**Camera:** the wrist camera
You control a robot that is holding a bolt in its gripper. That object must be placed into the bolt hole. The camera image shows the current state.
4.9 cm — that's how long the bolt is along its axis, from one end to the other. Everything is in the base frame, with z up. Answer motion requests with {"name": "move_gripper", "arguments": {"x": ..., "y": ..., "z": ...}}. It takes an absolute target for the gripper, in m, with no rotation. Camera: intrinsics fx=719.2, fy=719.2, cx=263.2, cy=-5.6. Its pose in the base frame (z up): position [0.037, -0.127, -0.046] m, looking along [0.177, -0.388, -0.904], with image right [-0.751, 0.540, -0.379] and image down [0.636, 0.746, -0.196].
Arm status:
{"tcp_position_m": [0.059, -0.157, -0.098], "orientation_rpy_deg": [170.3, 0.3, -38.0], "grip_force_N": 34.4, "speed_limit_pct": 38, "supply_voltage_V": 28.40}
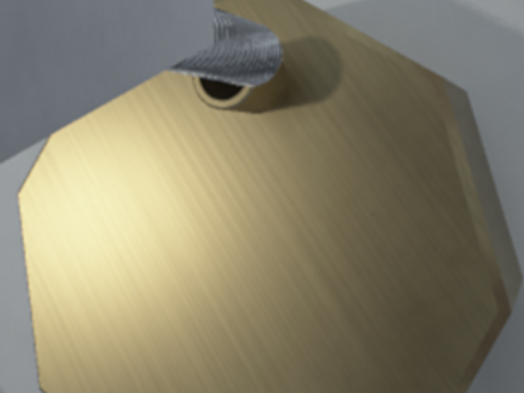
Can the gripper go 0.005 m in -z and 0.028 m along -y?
{"name": "move_gripper", "arguments": {"x": 0.059, "y": -0.185, "z": -0.103}}
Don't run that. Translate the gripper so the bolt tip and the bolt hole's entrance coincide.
{"name": "move_gripper", "arguments": {"x": 0.068, "y": -0.163, "z": -0.112}}
